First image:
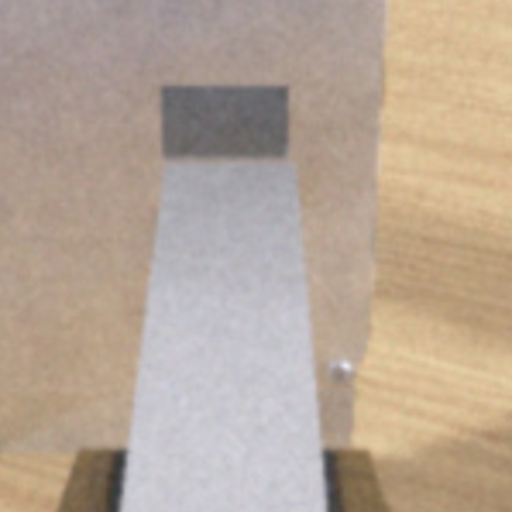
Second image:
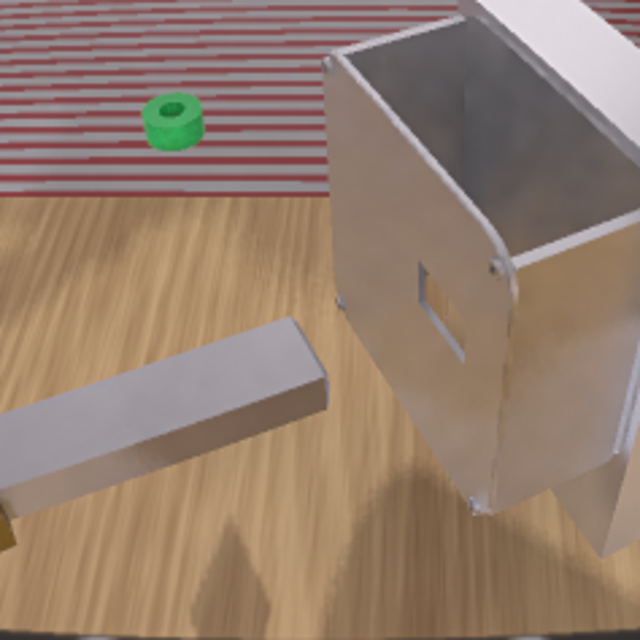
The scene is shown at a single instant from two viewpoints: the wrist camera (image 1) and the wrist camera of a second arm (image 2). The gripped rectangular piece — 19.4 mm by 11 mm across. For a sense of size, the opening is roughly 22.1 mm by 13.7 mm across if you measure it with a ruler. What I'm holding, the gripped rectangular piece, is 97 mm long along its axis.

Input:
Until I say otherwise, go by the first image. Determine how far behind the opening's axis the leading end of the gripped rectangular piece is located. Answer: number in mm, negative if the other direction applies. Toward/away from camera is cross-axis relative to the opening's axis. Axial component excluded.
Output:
-0.7
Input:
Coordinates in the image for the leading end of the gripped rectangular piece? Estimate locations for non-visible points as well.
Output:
(230,193)
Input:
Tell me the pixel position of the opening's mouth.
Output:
(224,123)
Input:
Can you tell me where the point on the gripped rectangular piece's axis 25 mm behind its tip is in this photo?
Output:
(228,267)
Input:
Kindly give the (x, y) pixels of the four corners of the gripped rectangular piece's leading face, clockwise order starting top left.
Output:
(173,167), (286,168), (285,220), (174,219)
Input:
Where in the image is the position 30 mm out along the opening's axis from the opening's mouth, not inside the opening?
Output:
(224,192)
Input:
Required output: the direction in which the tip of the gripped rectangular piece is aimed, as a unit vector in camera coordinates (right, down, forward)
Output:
[0.01, -0.56, 0.83]
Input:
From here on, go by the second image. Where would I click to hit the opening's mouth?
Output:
(441,311)
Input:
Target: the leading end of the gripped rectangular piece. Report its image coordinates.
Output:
(313,360)
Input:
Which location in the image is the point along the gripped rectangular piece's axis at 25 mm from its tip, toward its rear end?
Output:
(206,398)
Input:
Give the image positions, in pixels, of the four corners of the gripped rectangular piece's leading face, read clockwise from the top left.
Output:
(297,321), (328,374), (329,400), (299,347)
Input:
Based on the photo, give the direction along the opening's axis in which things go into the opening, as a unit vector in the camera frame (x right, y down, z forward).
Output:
[0.91, -0.31, 0.27]
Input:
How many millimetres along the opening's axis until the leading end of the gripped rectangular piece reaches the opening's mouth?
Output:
32.3 mm
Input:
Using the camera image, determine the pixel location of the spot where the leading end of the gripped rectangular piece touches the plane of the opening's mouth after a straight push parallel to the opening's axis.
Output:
(443,312)
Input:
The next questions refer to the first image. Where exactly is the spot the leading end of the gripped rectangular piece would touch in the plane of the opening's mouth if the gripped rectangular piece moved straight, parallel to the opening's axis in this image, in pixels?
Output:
(229,119)
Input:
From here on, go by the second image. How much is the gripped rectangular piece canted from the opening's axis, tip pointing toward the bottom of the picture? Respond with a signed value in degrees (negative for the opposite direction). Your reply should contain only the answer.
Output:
1
